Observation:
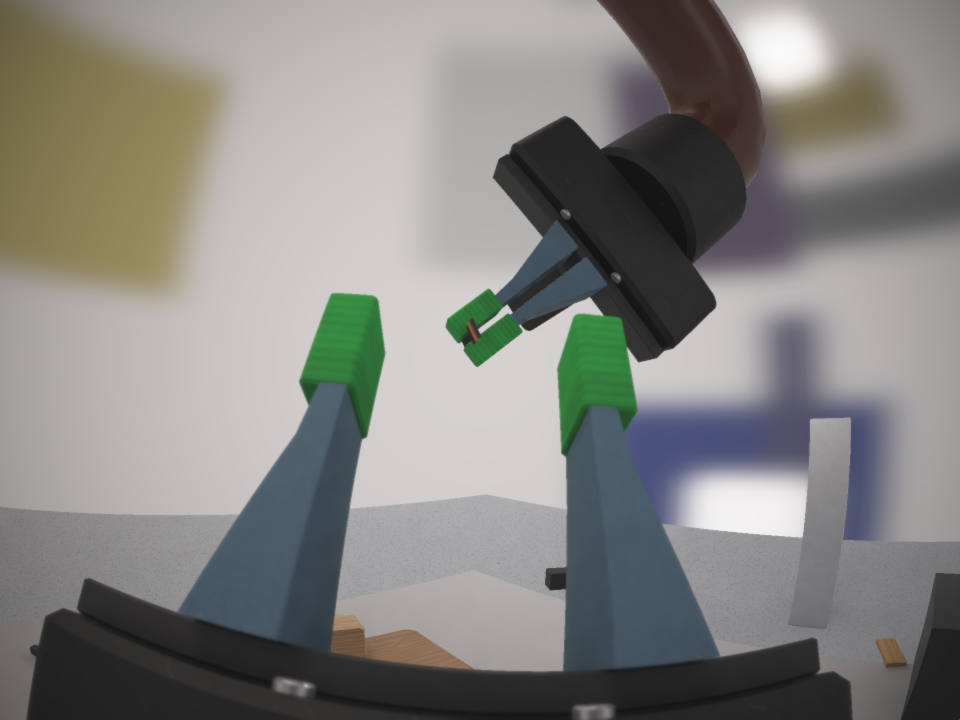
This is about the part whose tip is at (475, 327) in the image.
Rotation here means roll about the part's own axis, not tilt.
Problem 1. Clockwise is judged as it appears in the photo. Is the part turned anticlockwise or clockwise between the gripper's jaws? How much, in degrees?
Clockwise, 13°
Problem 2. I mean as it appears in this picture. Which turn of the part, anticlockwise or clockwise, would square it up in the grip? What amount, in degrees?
Anticlockwise, 13°
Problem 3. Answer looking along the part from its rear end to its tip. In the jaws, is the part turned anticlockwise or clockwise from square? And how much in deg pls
Anticlockwise, 13°
